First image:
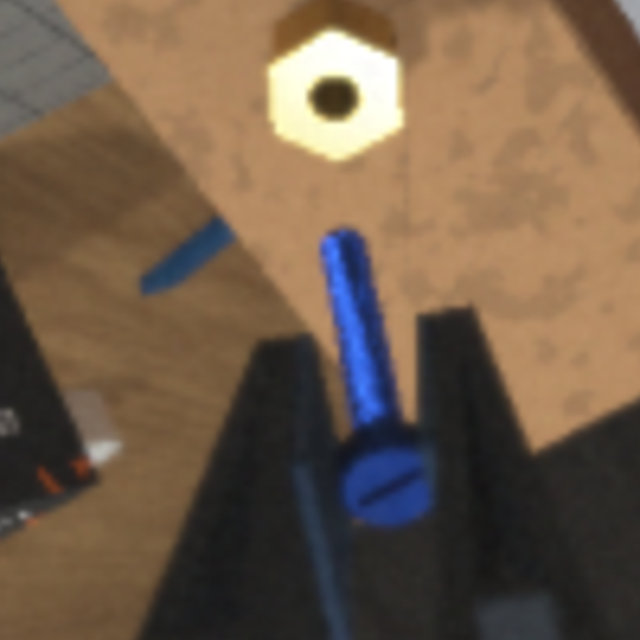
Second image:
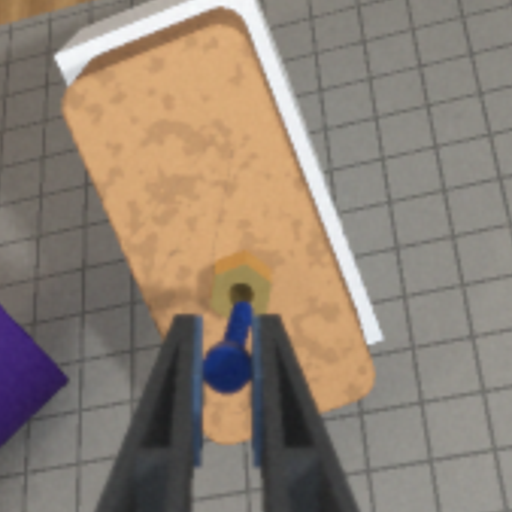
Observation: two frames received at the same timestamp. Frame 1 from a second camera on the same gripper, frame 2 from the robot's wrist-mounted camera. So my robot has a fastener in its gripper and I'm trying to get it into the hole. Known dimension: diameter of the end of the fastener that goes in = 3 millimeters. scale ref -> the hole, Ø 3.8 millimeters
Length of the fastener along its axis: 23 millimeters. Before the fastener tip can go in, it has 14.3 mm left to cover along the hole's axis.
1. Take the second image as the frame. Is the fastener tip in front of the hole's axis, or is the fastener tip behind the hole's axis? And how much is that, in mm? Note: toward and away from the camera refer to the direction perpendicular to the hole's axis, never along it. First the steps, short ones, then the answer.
The second image: tip at [242, 311], hole at [240, 295]
The first image: tip at [343, 245], hole at [334, 97]
Let g be the gap along the axis, d the offset away from the second image's camera, and s the offset to the right in the second image
s ≈ 0.2 mm
In the second image it looks 2.2 mm out along the axis: 0.34 g + 0.94 d = 2.2
In the first image it looks 9.2 mm out along the axis: 0.46 g - 0.87 d + 0.19 s = 9.2
Solving: g = 14.5 mm, d = -2.9 mm
Answer: 2.9 mm in front
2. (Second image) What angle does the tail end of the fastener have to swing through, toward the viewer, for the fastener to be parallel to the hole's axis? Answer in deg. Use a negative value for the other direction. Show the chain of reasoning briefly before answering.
If it were straight, the fastener would be seen about 21° from end-on
It's seen about 17° from end-on
Its tail end leans 21 - 17 = 4° toward the viewer, so its tip points away from the viewer
Answer: -4
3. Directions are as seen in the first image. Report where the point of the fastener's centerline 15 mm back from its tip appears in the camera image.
[372, 393]
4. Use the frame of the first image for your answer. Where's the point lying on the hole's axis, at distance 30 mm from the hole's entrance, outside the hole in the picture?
[337, 345]
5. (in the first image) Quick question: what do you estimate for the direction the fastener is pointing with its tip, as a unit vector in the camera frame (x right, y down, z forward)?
[-0.12, -0.52, 0.85]
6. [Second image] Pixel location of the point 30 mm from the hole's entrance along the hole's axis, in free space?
[242, 381]
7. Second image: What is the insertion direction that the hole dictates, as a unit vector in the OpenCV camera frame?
[0.00, -0.29, 0.96]
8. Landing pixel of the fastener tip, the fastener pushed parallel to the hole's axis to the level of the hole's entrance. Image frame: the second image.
[241, 275]
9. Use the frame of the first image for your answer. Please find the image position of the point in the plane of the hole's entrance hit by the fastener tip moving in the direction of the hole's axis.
[341, 135]
